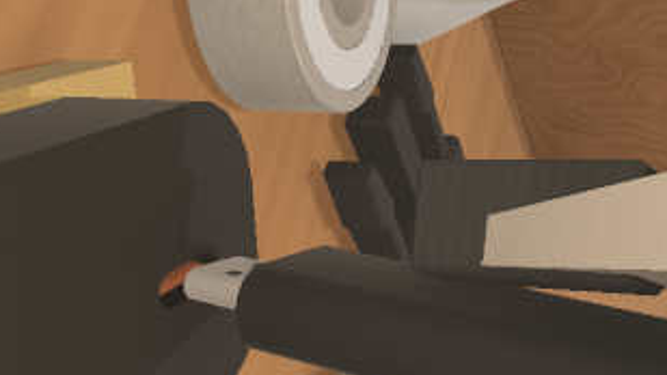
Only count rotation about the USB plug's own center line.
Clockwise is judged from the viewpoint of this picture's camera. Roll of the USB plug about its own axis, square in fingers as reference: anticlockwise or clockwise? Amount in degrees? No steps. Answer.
Anticlockwise, 16°

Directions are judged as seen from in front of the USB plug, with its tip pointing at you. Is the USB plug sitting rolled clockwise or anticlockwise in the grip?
Clockwise

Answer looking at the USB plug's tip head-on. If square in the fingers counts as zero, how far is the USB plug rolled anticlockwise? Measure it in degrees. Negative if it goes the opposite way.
-16

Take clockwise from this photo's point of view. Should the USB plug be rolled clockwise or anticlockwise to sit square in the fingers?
Clockwise
